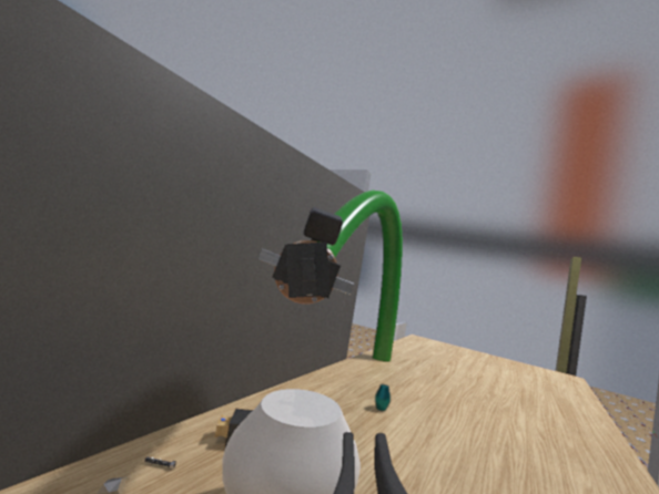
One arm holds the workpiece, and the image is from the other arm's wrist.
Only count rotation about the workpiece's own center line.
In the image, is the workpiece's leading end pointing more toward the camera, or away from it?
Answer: Toward
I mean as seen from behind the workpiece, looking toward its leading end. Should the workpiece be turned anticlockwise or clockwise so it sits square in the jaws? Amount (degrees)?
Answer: Anticlockwise, 24.0°
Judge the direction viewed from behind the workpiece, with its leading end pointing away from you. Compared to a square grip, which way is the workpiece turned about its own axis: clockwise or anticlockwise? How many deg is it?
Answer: Clockwise, 24.0°
